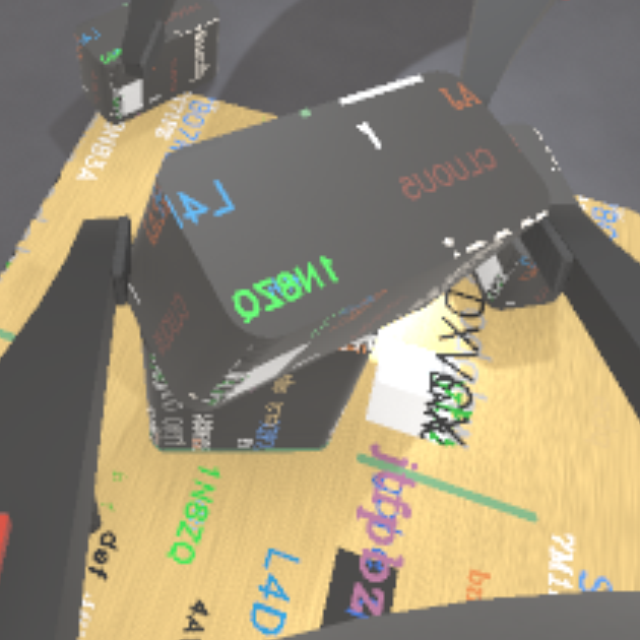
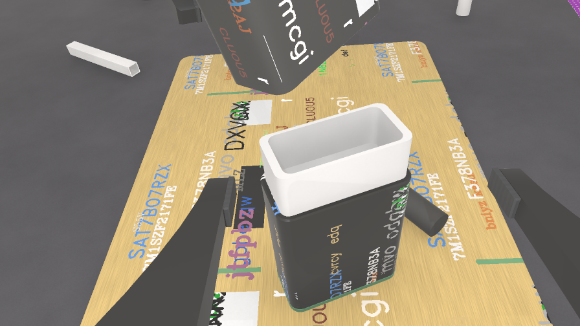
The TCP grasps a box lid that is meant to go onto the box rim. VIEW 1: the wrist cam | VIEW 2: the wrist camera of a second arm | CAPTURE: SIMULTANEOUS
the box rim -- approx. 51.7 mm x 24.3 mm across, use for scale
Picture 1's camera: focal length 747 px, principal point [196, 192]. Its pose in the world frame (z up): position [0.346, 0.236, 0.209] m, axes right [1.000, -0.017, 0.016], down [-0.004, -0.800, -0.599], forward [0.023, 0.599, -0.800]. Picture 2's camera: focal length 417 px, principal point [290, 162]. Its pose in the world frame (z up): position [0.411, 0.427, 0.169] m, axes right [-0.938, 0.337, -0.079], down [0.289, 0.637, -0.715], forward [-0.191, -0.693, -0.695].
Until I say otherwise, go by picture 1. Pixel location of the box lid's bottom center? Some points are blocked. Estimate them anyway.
[287, 282]
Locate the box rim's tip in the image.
[264, 255]
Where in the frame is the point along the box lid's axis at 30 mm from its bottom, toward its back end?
[358, 195]
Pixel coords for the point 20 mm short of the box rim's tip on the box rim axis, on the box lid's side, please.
[273, 201]
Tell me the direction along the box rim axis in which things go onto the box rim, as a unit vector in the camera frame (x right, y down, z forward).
[-0.02, 0.60, 0.80]
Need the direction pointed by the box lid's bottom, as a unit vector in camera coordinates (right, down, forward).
[-0.23, 0.50, 0.83]
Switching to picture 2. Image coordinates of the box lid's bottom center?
[308, 44]
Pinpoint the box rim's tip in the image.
[334, 137]
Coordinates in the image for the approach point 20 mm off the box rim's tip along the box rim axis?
[334, 91]
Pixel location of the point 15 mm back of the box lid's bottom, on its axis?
[295, 4]
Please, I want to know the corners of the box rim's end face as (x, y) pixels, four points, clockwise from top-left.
[256, 137], [382, 101], [416, 137], [277, 181]
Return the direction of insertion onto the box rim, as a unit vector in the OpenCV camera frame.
[0.08, 0.71, 0.70]
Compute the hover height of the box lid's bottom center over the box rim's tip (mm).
26 mm
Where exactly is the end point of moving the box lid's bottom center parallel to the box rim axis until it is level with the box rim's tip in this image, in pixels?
[311, 104]
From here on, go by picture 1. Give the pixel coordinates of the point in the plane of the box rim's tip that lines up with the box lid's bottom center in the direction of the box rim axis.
[272, 347]
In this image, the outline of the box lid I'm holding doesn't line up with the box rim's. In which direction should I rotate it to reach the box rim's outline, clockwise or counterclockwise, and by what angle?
Clockwise, 27°.
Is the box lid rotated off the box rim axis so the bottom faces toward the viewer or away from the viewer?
away
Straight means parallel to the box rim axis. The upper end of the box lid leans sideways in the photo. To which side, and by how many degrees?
Right, 13°
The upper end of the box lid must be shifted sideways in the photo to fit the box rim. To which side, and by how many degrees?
Left, 13°
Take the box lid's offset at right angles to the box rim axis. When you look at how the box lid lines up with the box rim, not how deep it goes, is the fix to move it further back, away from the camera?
Yes
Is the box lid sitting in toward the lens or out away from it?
in
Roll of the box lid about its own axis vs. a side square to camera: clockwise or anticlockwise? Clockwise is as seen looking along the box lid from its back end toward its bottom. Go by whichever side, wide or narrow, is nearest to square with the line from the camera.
clockwise
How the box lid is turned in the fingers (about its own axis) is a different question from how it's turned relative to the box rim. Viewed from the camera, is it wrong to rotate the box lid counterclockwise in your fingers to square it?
Yes
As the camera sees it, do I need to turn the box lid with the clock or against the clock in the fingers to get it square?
with
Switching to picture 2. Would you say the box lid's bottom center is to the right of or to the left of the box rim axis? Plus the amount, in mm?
left, 8 mm
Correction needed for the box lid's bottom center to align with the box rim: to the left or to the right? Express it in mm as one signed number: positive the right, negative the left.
8
